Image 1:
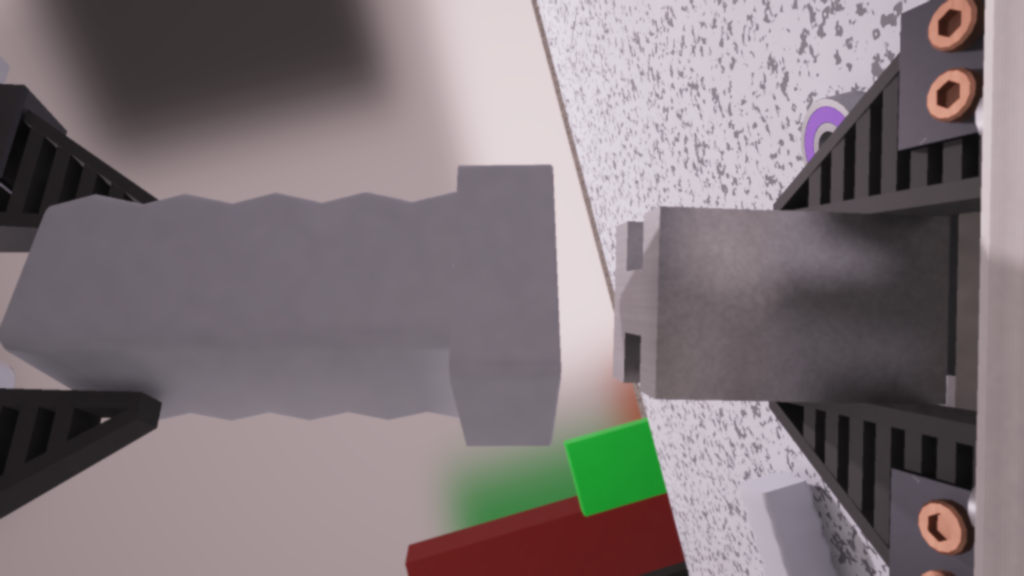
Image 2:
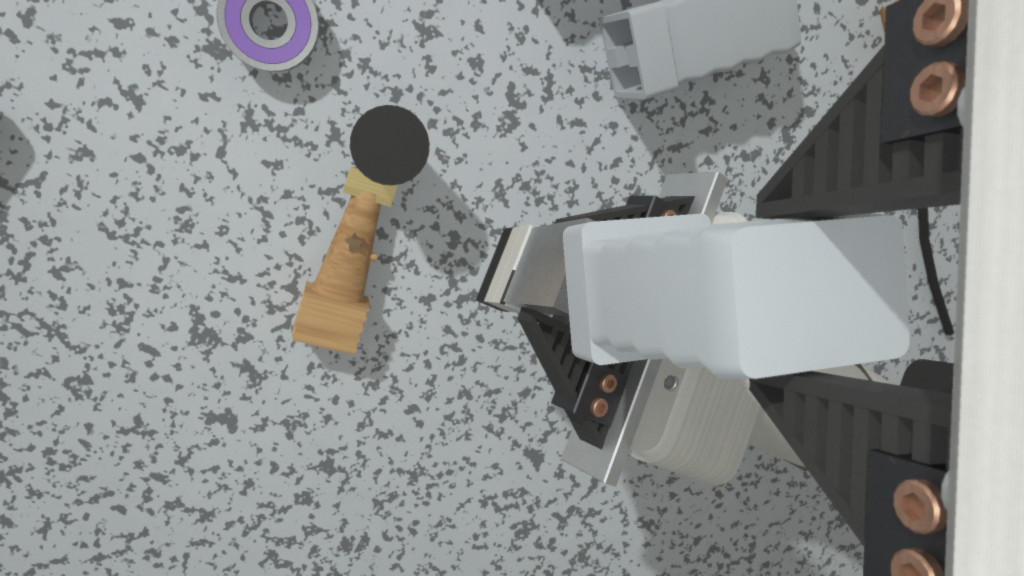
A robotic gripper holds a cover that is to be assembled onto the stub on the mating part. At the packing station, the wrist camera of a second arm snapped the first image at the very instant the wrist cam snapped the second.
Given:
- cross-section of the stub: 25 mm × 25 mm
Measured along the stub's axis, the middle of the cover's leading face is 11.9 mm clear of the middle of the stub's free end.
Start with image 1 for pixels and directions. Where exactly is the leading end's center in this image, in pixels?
[552, 312]
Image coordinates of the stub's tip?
[633, 301]
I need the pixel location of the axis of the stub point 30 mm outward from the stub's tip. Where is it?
[429, 296]
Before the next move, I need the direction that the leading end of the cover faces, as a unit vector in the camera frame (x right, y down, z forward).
[1.00, -0.01, -0.02]
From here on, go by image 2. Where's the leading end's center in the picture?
[628, 287]
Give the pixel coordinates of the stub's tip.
[610, 280]
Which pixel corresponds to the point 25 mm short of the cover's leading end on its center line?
[677, 289]
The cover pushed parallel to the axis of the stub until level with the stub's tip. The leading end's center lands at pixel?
[605, 286]
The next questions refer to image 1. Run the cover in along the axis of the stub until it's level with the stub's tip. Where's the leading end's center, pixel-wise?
[631, 314]
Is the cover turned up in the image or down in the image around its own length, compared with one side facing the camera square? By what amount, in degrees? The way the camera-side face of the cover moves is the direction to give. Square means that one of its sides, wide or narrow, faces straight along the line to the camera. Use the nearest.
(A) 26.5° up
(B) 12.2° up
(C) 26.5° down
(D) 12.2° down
A
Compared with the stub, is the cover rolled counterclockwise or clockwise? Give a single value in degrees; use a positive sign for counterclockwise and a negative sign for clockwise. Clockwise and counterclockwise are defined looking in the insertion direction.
27.8
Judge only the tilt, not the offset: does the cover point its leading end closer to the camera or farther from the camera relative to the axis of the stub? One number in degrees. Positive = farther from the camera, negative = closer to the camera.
-4.7
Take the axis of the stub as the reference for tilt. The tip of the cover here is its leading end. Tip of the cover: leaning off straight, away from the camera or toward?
Toward
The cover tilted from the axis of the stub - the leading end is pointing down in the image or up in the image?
Up
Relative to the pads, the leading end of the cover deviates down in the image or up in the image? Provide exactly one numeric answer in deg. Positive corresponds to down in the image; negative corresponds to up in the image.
-0.2
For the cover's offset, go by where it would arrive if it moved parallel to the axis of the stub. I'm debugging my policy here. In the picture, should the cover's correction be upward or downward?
Upward
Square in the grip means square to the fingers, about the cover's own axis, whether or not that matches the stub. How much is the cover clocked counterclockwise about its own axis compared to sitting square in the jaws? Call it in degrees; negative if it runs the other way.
7.2
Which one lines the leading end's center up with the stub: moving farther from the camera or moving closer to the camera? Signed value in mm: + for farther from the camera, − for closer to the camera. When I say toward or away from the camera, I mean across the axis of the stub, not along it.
-1
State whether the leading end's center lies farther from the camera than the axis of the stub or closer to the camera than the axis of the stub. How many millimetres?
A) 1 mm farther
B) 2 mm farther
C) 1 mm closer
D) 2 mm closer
A
